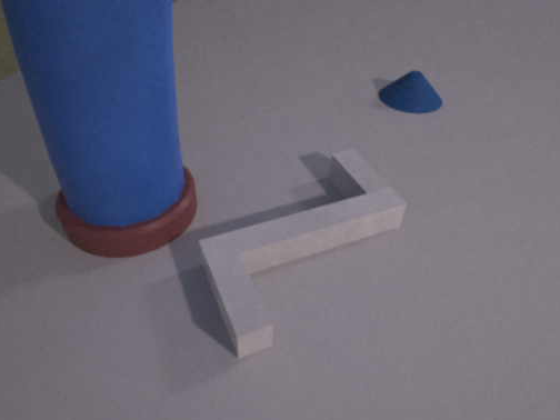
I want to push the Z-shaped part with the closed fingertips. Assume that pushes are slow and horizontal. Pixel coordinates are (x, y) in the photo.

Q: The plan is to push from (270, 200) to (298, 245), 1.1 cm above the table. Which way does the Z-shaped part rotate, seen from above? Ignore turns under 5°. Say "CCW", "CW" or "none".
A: CCW

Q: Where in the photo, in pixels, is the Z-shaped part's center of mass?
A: (307, 232)
